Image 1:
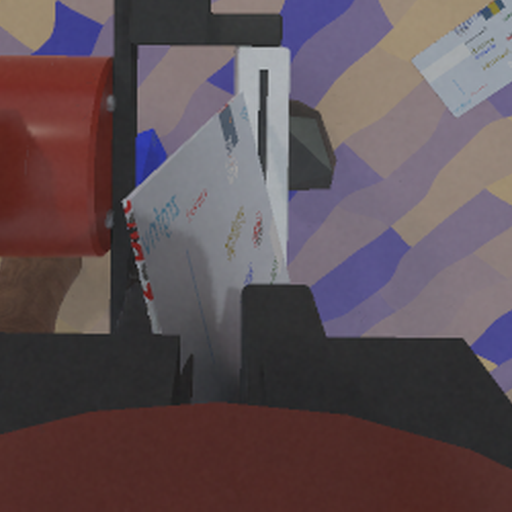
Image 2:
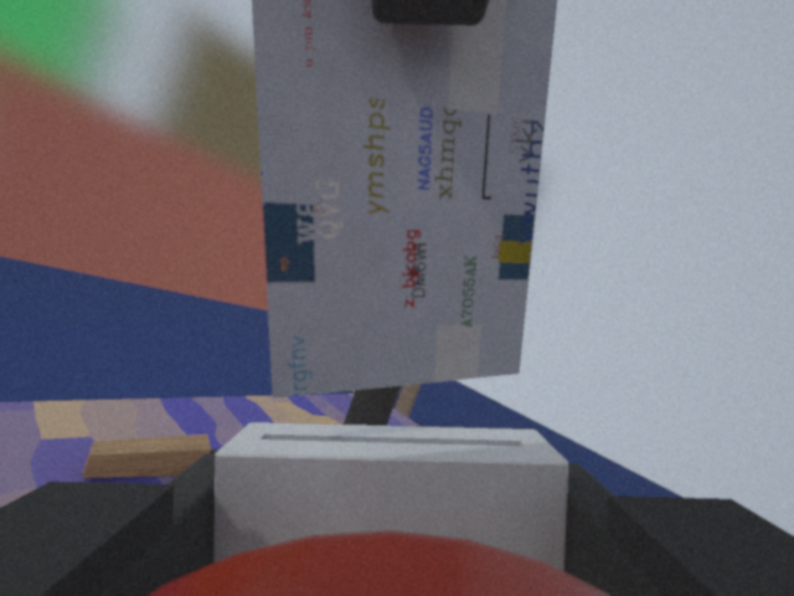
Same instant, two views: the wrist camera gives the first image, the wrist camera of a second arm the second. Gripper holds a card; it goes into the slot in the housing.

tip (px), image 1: (266, 192)
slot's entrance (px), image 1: (262, 167)
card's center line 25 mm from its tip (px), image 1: (255, 229)
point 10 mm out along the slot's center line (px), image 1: (265, 178)
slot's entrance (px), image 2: (392, 440)
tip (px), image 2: (408, 384)
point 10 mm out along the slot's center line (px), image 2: (393, 393)
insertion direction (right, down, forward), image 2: [-0.03, 1.00, 0.02]
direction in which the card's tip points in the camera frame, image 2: [-0.02, 0.98, 0.19]
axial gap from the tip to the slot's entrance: 12 mm
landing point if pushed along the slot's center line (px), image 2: (406, 440)
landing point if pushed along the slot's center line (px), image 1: (262, 178)
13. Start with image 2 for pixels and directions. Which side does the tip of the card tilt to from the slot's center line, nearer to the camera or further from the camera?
further
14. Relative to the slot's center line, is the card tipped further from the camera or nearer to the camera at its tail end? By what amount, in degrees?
nearer, 10°
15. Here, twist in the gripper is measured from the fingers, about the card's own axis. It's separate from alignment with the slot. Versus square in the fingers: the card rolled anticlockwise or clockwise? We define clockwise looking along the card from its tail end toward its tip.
anticlockwise
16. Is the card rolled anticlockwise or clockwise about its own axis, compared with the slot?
anticlockwise
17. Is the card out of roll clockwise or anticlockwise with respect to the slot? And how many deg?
anticlockwise, 15°
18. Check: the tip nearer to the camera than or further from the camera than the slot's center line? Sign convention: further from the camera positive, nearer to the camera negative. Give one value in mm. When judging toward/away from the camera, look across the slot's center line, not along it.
0
